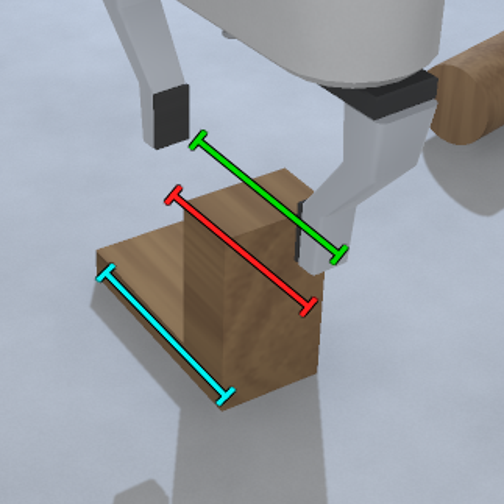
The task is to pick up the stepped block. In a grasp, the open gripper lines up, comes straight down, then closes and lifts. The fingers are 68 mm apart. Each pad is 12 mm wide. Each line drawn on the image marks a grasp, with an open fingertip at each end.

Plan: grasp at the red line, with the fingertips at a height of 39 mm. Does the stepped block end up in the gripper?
Yes.
